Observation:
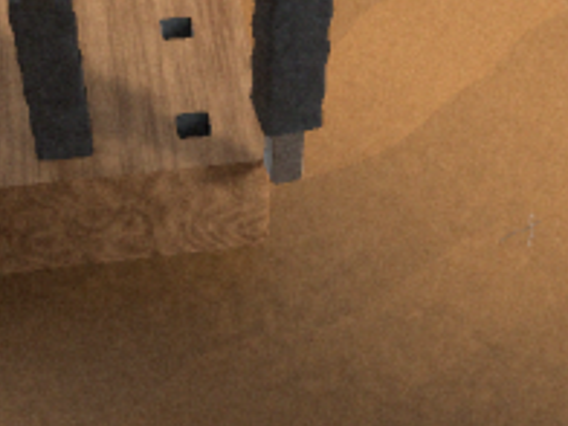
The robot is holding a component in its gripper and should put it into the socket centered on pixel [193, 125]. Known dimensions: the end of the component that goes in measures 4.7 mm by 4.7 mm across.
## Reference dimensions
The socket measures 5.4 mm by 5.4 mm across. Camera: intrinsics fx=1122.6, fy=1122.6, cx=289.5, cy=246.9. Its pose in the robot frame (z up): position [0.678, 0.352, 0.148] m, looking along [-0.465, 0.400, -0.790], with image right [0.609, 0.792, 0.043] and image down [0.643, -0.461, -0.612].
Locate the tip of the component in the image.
(282, 173)
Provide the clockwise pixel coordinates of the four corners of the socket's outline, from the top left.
(174, 114), (208, 111), (212, 135), (178, 139)
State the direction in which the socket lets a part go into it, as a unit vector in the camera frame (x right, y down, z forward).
[-0.04, 0.61, 0.79]
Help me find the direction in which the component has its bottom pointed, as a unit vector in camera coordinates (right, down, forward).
[-0.04, 0.61, 0.79]
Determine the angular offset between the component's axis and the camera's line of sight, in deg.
42
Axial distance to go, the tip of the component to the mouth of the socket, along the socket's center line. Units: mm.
1.9 mm
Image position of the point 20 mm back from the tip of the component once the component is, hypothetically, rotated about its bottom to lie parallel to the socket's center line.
(288, 74)
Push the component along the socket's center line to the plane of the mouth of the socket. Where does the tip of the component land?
(282, 181)
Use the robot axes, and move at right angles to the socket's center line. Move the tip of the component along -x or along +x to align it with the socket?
-x
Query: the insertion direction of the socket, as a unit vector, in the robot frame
[0.00, 0.00, -1.00]
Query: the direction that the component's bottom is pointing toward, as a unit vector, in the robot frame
[0.00, 0.00, -1.00]
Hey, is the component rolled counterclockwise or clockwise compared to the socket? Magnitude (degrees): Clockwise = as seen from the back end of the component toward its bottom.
Can't tell exactly from this view: probably between 2 degrees clockwise and 29 degrees counterclockwise. I'd look again from closer, or from another side.
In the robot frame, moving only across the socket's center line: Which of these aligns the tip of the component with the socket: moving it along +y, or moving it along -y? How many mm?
4.2 mm -y
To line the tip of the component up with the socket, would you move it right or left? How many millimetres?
13.6 mm left
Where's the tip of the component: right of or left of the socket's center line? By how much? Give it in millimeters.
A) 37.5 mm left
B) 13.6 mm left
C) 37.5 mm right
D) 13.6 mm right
D
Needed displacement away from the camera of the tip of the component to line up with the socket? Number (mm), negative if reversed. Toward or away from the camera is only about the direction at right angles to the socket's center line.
+11.5
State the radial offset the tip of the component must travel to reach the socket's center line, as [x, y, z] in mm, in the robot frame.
[-17.3, -4.2, 0.0]
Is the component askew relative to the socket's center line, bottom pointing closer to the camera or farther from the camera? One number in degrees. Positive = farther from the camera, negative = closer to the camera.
0
